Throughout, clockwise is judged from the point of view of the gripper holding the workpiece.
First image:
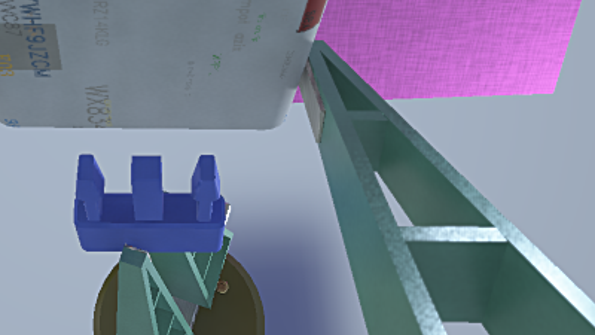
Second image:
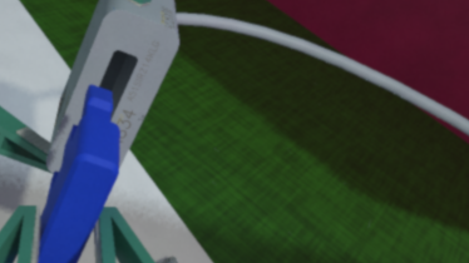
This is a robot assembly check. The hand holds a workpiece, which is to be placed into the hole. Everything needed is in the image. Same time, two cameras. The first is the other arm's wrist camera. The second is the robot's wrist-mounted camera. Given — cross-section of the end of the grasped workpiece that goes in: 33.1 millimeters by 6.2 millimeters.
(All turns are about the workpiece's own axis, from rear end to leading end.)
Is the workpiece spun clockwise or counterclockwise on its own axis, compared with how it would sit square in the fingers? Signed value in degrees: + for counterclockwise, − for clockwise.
-19
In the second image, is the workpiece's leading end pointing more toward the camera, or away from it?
Away
